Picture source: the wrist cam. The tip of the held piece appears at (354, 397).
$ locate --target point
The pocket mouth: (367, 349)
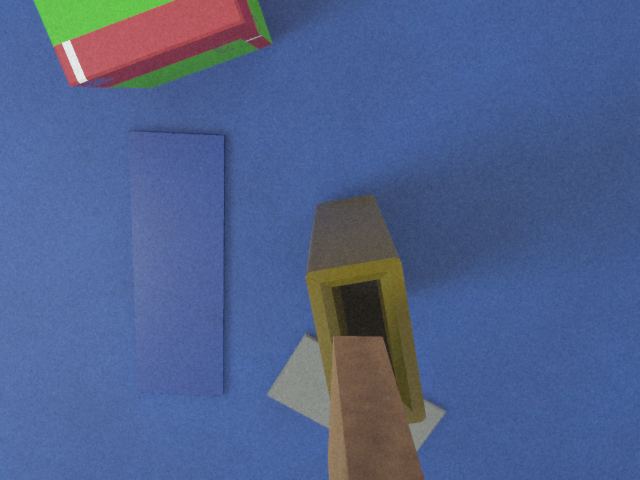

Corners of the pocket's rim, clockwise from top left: (331, 290), (380, 282), (401, 405), (354, 412)
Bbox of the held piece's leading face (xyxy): [332, 338, 377, 453]
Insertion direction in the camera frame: [0.03, -0.24, 0.97]
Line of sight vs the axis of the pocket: 26°
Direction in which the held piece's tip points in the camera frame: [-0.01, -0.27, 0.96]
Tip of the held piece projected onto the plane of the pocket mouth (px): (352, 377)
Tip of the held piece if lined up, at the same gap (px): (370, 367)

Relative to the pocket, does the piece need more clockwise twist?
No.

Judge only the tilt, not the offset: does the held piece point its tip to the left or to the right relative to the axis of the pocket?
Left

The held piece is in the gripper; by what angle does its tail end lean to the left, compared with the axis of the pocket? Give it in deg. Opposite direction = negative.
-2

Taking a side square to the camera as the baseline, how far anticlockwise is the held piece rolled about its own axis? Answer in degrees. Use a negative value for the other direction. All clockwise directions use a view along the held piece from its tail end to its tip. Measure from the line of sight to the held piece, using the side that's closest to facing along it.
-10

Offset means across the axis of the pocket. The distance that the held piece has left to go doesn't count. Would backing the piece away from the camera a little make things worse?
Yes

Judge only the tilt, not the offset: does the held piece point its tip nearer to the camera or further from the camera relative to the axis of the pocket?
Nearer

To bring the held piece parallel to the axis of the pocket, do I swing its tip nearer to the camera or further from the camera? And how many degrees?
2° further
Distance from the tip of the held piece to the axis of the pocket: 7.0 mm
